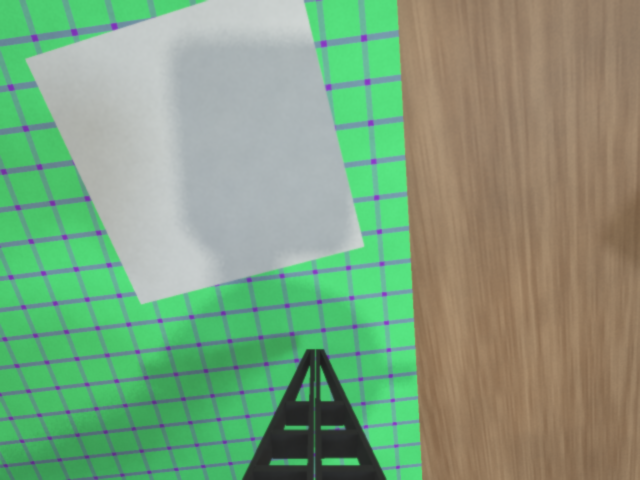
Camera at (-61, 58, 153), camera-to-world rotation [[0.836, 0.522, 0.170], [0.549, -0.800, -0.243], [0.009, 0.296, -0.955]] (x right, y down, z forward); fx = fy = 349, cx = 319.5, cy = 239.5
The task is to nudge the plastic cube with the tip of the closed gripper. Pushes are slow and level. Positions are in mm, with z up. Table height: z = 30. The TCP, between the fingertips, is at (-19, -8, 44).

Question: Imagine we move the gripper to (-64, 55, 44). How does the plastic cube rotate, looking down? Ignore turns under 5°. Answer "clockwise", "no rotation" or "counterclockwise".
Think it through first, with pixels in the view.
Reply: The push goes from (315, 356) to (301, 135).
In the view, it goes mostly up.
The center of mass is at (236, 152). Projected to the push's height, it's at (245, 150).
The push's line passes right of the center of mass.
Pushing up, right of the center of mass, turns it counterclockwise.
Answer: counterclockwise

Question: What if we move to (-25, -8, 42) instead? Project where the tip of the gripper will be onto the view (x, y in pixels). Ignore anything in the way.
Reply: (301, 344)

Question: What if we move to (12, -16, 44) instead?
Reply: (370, 408)

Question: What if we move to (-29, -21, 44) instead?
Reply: (272, 368)
